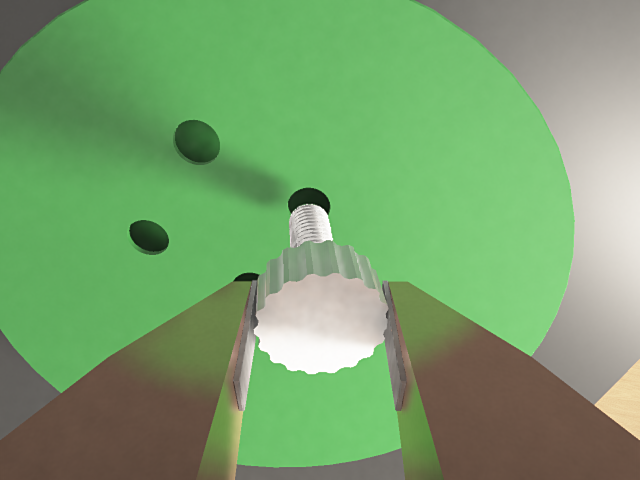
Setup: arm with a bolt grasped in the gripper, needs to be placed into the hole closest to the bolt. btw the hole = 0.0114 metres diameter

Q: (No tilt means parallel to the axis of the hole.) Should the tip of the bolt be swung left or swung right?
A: It should be swung right.

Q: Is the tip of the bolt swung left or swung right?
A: It's swung left.

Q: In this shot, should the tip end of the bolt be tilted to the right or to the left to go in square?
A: It should be tilted to the right.
